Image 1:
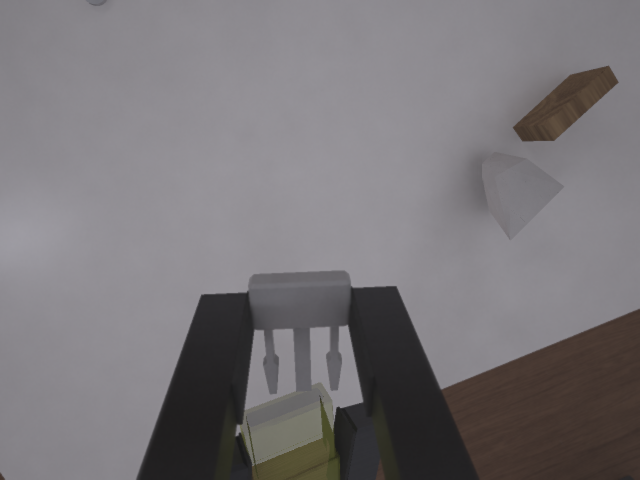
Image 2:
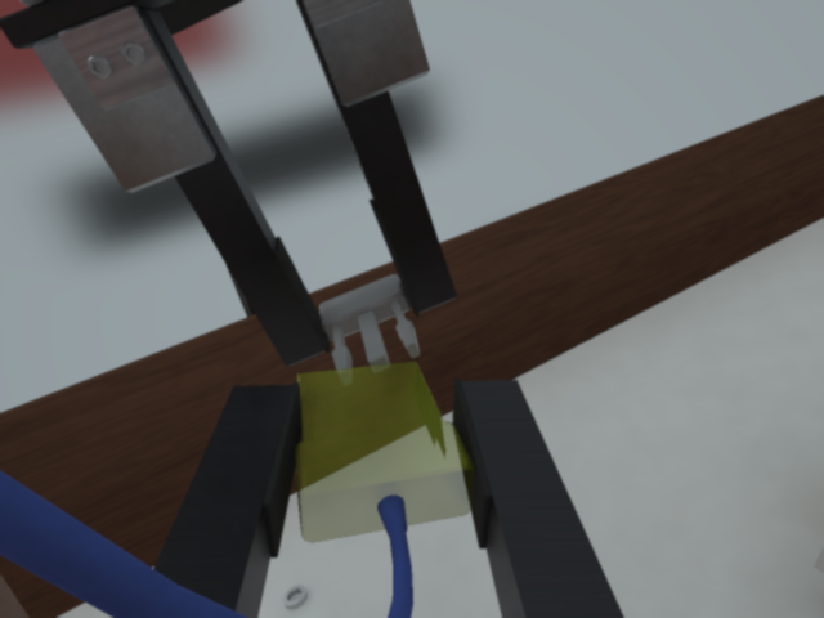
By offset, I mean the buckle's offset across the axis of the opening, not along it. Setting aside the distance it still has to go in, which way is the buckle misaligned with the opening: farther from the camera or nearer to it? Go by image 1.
Farther
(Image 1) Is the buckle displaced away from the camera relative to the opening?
Yes
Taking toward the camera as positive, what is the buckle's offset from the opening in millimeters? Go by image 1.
-1 mm
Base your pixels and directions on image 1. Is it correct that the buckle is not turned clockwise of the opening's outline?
No
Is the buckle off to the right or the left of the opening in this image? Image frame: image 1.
The right
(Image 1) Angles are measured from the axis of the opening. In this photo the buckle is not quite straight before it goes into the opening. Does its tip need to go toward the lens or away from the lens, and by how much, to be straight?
Toward the lens, 2°
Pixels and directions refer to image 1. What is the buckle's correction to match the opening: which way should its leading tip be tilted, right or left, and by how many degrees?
Right, 2 degrees
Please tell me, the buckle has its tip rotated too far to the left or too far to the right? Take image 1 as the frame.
Too far to the left.
